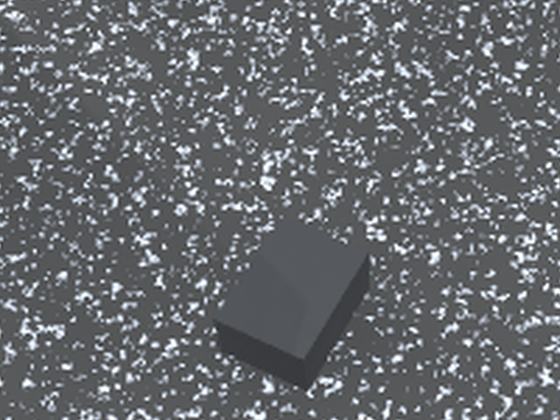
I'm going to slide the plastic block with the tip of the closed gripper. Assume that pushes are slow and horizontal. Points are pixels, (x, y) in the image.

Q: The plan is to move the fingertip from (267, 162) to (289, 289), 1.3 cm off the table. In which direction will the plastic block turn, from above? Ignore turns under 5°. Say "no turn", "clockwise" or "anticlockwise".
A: no turn
